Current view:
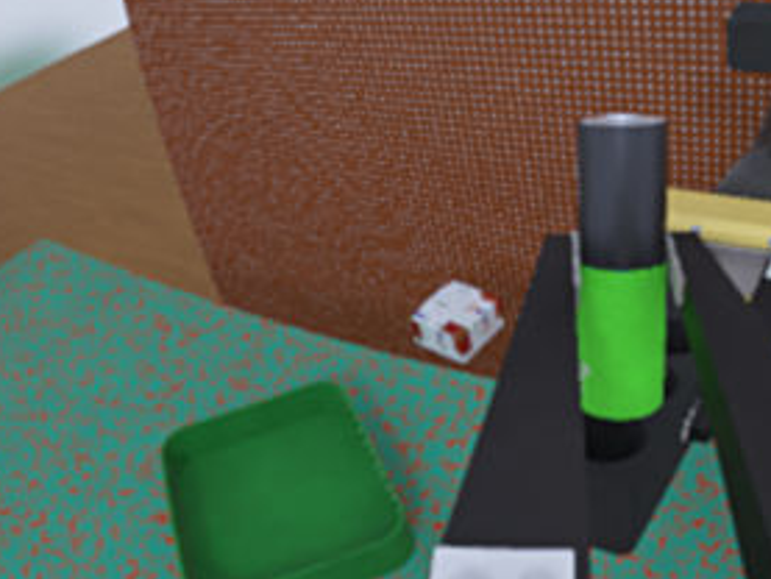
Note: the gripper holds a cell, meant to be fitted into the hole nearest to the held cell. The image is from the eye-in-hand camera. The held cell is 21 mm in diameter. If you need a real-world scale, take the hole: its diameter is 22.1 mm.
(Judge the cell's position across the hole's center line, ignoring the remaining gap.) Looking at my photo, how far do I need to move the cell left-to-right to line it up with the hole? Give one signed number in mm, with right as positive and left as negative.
-3.3 mm
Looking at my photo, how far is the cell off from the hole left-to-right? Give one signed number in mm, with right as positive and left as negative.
+3.3 mm
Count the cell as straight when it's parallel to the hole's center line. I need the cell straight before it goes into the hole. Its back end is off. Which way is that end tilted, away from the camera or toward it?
Away from the camera.
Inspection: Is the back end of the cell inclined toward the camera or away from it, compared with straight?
The back end is inclined 11° away from the camera.
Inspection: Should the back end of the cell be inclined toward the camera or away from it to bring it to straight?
The back end should be inclined 11° toward the camera.
